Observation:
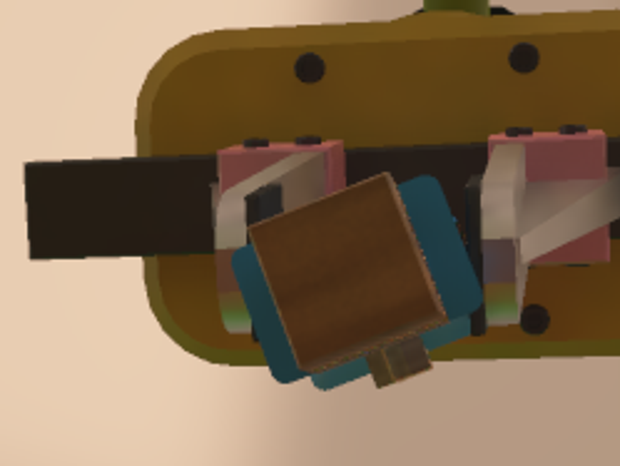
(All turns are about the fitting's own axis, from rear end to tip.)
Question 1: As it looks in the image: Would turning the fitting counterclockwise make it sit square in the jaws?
no
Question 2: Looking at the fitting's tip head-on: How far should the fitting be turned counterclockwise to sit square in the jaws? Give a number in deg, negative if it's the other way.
-20
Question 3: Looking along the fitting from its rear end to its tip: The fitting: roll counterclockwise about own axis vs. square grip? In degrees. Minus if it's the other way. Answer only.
-20
